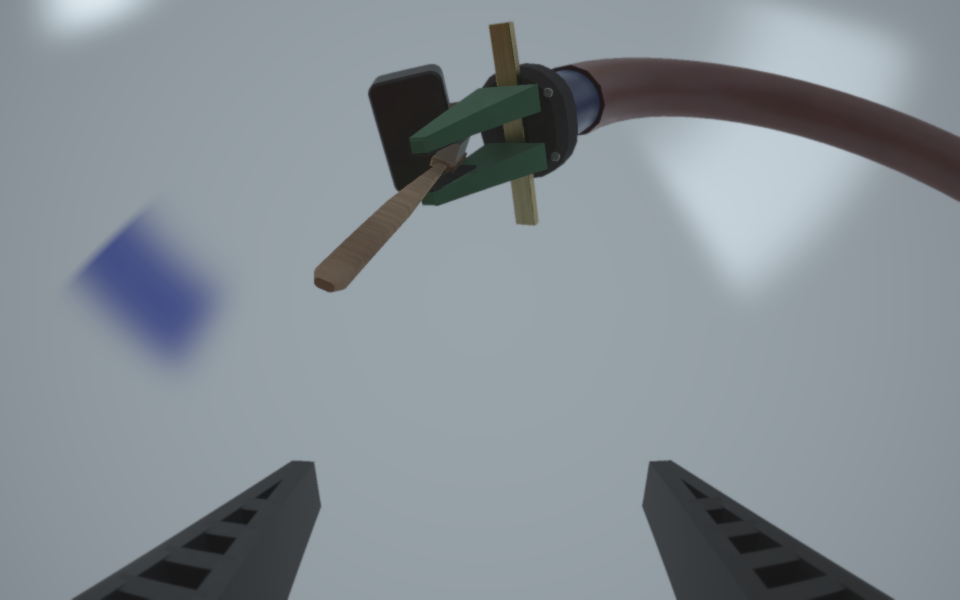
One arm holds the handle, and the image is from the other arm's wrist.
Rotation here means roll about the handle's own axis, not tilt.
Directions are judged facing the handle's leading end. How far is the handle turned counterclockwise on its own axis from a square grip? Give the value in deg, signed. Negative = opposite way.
-27
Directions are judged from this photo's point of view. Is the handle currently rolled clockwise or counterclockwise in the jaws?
clockwise
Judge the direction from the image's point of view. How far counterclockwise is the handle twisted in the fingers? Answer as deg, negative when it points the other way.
-27
